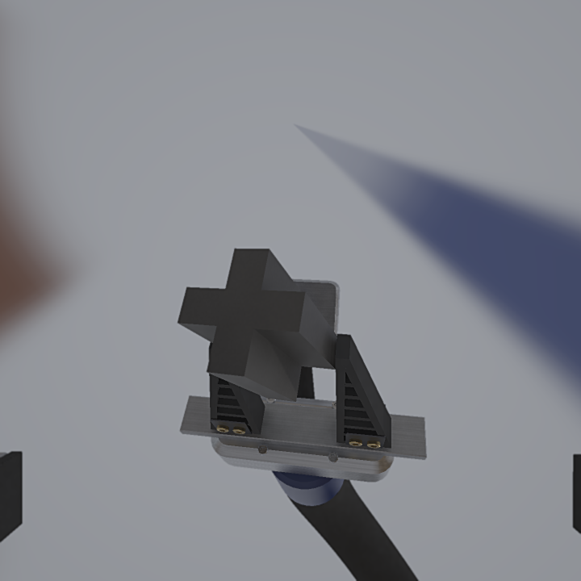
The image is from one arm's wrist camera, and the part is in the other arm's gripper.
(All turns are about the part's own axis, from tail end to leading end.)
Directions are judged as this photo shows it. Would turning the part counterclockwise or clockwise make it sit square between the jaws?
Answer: counterclockwise
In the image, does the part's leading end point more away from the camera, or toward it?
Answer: toward
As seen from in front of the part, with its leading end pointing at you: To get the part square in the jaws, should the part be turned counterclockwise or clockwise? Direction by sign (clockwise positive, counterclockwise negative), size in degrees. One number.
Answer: -3
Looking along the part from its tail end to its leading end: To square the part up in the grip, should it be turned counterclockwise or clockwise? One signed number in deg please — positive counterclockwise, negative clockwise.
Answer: -3
